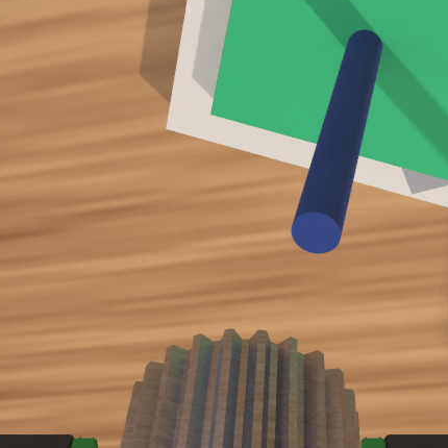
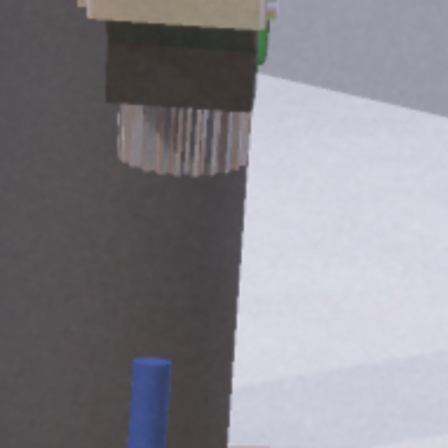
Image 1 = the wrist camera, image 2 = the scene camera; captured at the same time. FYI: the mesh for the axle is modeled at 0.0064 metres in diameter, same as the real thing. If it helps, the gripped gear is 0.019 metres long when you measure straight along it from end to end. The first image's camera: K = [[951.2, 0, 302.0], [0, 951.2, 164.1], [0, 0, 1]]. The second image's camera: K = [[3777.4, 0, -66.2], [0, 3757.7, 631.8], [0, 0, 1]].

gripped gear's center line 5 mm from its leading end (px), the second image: (183,127)
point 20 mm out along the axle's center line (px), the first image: (288,336)
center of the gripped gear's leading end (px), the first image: (243,416)
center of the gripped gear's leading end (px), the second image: (182,156)
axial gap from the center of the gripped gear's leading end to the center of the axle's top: 35 mm
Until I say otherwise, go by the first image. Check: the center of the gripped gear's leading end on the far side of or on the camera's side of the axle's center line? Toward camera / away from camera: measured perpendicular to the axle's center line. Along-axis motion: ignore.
camera's side
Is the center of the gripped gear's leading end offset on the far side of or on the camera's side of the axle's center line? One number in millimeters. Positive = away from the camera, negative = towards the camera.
-2
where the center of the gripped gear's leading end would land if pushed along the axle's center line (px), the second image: (168,360)
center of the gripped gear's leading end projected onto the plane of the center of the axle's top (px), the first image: (302,215)
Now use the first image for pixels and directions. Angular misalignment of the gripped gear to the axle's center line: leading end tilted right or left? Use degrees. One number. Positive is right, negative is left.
-9
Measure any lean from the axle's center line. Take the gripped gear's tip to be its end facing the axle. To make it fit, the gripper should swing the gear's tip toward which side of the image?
Right
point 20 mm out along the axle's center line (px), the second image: (159,244)
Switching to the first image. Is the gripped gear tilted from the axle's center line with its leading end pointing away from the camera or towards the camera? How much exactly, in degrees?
away, 2°
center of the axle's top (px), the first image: (315,233)
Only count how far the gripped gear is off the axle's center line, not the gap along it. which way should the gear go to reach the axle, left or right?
right
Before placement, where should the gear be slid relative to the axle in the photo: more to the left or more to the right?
It should be slid more to the right.
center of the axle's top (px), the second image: (152,361)
